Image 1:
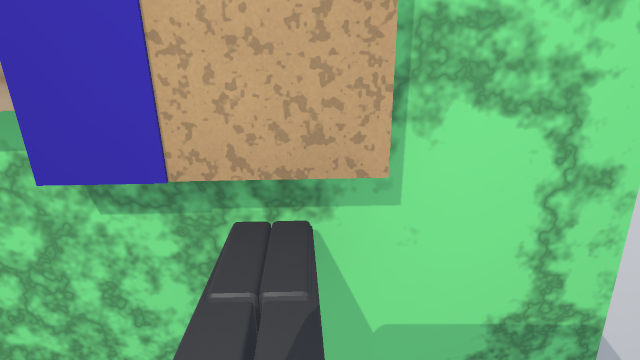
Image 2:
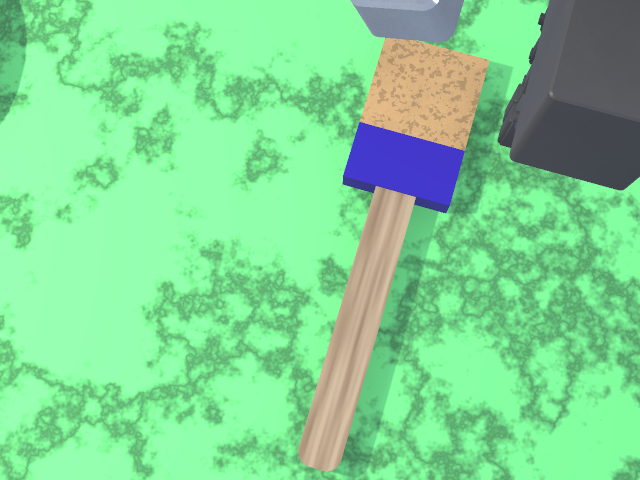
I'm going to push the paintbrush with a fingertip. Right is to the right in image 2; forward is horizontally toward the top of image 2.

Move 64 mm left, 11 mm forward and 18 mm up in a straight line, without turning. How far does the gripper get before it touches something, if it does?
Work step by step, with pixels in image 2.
Path of the gripper's tip: (522, 130) to (382, 91)
Height above the table: 5 mm to 23 mm
After 15 mm, a finger hits the paintbrush at (468, 131).
Answer: About 15 mm
